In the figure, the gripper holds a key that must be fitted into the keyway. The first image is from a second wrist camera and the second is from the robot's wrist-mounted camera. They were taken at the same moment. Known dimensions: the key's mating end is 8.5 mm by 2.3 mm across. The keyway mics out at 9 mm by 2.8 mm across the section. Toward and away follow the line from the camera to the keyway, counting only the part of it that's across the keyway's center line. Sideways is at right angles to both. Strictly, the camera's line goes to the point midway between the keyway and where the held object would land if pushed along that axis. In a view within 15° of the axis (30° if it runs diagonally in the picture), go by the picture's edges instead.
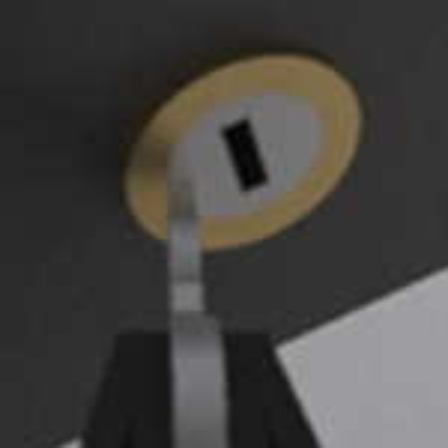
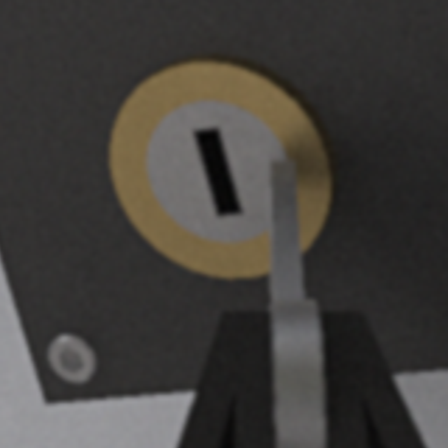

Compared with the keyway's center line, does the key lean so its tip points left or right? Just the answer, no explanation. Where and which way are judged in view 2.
Left

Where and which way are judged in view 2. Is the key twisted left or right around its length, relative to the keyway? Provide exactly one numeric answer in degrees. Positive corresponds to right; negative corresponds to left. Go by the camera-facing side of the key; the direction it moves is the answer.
17

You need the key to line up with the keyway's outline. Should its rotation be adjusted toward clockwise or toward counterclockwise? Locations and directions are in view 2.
It should be adjusted toward counterclockwise.

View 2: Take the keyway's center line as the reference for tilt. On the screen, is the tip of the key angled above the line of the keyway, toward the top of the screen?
Yes

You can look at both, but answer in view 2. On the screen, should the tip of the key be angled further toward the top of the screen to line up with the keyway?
No
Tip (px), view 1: (180, 191)
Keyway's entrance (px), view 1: (245, 155)
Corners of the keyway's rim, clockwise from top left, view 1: (219, 128), (248, 115), (270, 182), (242, 194)
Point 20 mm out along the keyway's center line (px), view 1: (337, 316)
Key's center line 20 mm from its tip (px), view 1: (187, 337)
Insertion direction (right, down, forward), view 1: [-0.32, -0.56, 0.76]
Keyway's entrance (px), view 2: (218, 172)
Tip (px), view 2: (280, 181)
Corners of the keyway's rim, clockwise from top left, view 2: (192, 130), (219, 126), (243, 213), (217, 217)
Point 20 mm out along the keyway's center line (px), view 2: (142, 265)
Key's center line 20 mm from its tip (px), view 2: (287, 318)
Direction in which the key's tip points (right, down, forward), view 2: [0.00, -0.45, 0.89]
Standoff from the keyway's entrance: 1.7 mm
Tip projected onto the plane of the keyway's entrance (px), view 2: (286, 174)
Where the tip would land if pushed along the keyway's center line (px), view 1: (173, 178)
